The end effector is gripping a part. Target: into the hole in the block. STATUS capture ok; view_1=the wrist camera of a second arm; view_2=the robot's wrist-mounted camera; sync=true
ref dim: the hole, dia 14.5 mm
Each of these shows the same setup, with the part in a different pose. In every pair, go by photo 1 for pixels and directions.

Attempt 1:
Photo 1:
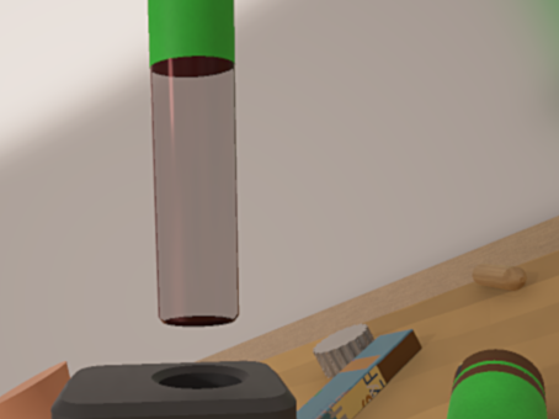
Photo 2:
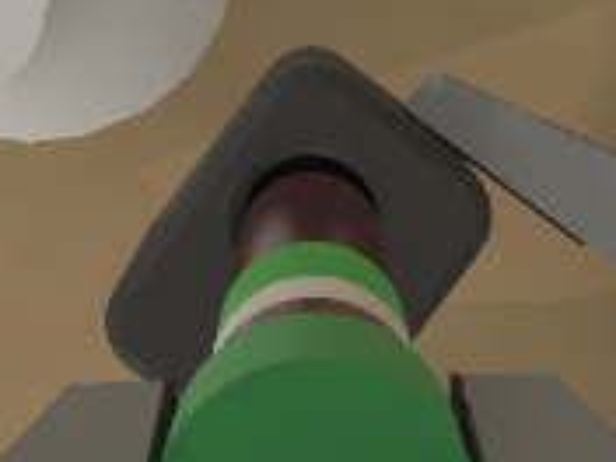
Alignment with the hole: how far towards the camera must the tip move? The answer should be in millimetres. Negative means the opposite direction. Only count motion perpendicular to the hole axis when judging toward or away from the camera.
0
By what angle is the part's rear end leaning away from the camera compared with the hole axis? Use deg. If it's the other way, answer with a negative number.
0

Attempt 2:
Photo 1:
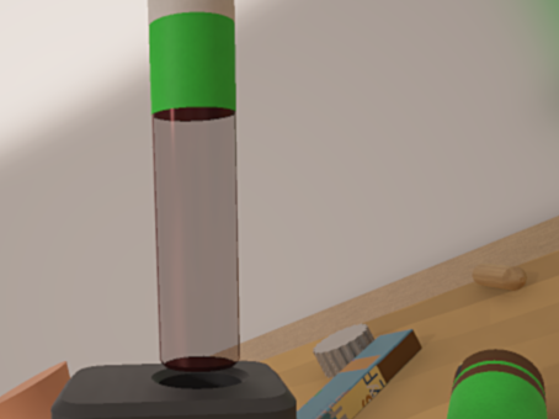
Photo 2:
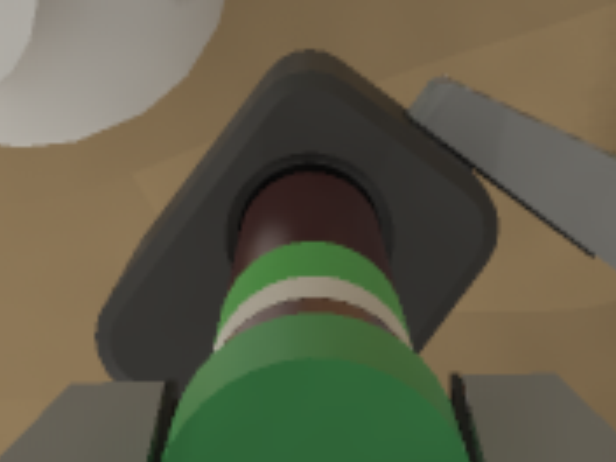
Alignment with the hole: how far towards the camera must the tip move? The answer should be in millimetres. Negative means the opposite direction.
0
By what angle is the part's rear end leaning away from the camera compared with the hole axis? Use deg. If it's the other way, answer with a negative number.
0

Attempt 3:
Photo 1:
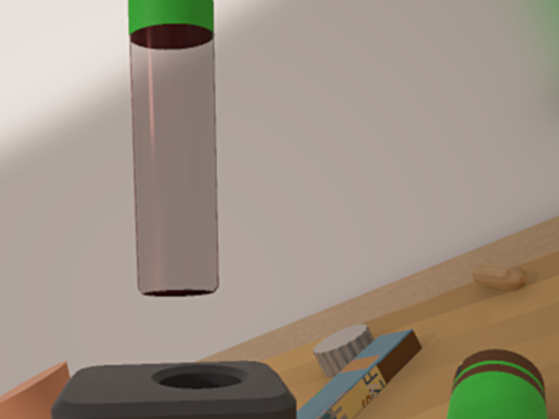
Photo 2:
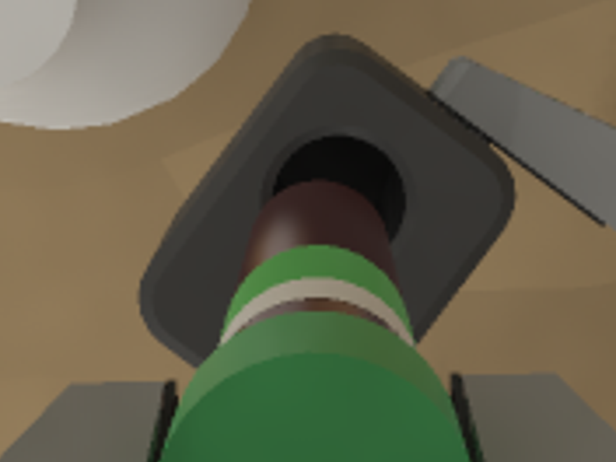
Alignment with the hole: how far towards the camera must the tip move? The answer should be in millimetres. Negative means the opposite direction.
0
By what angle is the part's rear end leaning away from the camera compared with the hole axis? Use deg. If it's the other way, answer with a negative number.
0

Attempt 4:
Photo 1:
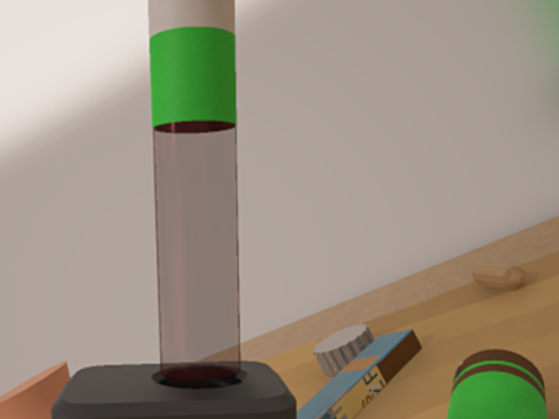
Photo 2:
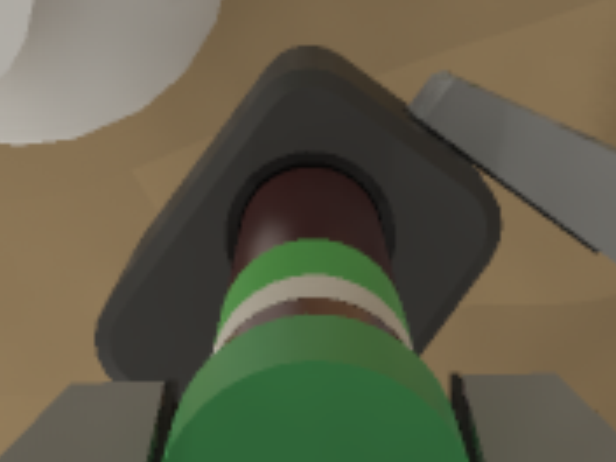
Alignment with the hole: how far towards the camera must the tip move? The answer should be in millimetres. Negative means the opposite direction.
0
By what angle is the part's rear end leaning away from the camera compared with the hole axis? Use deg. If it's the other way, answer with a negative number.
0
